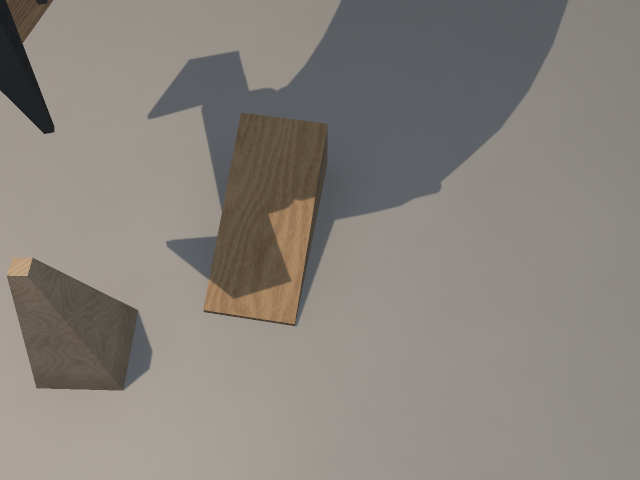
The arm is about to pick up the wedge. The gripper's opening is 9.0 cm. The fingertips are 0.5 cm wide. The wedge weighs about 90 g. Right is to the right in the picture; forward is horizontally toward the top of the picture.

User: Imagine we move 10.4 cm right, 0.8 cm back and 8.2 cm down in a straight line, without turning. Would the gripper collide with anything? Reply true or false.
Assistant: false
